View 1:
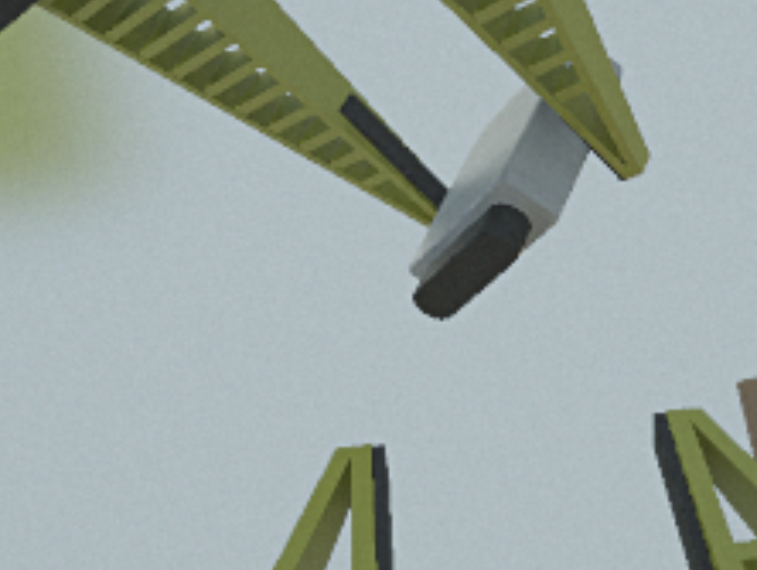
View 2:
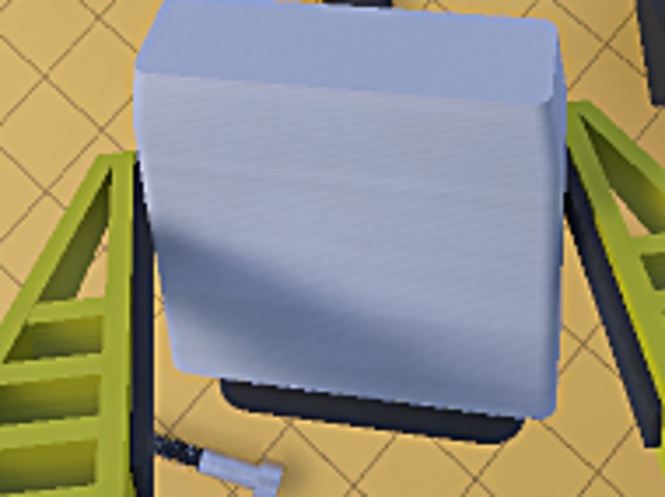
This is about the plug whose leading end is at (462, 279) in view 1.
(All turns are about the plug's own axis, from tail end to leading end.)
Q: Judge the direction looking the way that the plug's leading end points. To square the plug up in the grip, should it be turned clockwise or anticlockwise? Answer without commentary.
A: anticlockwise
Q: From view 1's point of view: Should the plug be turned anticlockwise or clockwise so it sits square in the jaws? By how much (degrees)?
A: 17° clockwise
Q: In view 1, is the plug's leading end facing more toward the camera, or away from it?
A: toward
